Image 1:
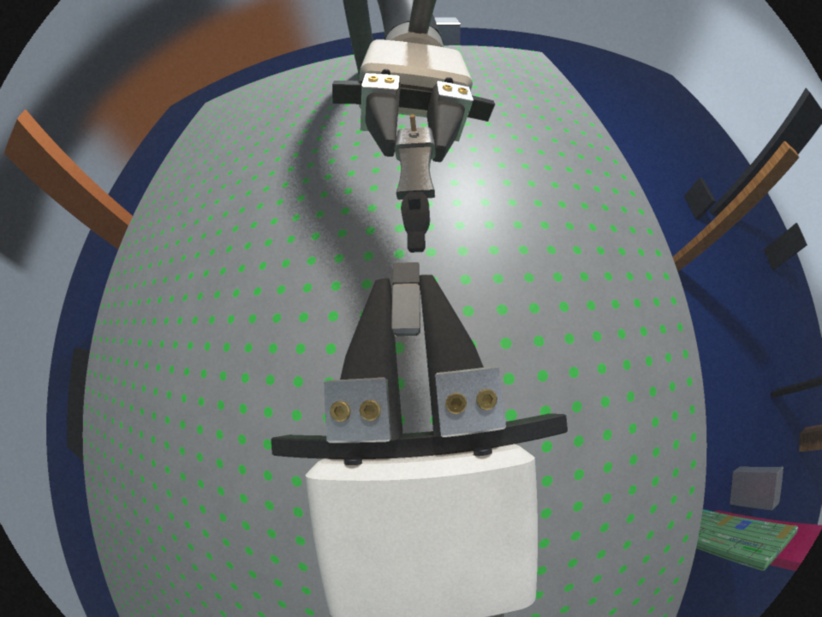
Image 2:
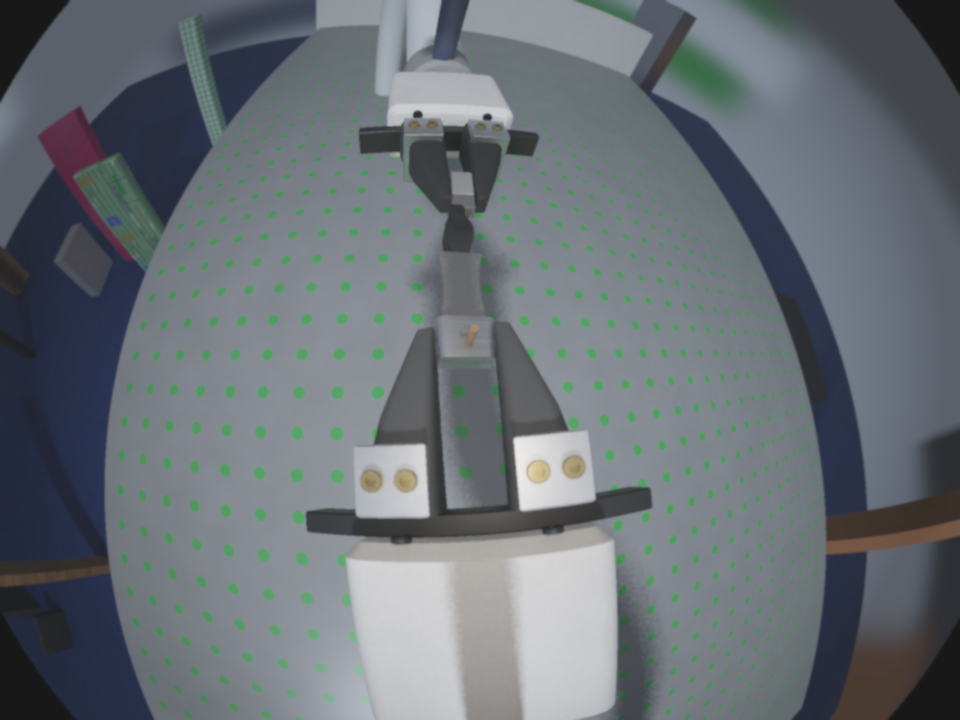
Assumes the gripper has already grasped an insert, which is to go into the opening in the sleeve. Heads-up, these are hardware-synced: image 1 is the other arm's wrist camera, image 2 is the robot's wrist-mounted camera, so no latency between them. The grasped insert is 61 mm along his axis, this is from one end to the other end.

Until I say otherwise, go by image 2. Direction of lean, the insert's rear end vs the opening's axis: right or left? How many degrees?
0 degrees
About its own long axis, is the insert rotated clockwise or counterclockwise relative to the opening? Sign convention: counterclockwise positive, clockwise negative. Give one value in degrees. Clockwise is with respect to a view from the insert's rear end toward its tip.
-2
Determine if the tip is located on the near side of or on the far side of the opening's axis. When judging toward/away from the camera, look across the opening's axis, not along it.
Near side
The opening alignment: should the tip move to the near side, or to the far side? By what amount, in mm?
6 mm to the far side
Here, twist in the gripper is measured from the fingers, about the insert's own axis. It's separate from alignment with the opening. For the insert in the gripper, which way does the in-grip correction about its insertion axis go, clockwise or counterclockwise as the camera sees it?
counterclockwise
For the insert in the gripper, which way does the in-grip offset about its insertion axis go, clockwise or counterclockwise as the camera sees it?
clockwise
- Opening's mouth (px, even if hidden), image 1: [406, 266]
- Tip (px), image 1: [416, 250]
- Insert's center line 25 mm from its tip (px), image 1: [415, 193]
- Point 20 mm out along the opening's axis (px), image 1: [406, 219]
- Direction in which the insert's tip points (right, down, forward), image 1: [0.00, 0.94, -0.33]
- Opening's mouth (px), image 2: [463, 212]
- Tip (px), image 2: [456, 207]
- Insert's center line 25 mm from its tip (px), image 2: [459, 258]
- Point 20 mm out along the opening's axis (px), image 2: [466, 251]
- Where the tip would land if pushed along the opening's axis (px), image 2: [455, 201]
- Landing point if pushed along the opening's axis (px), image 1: [416, 258]
